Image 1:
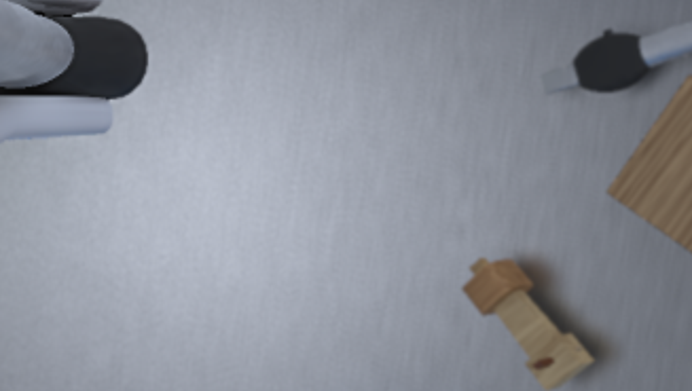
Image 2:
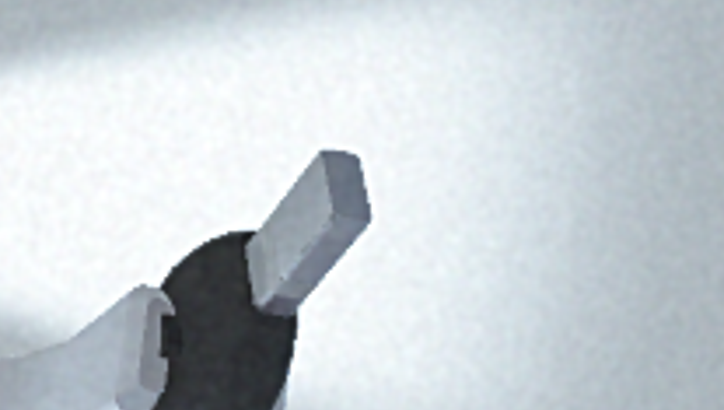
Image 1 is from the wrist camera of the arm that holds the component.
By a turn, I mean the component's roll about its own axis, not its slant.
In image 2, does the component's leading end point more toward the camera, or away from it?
Toward
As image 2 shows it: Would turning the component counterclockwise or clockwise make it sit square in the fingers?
Clockwise
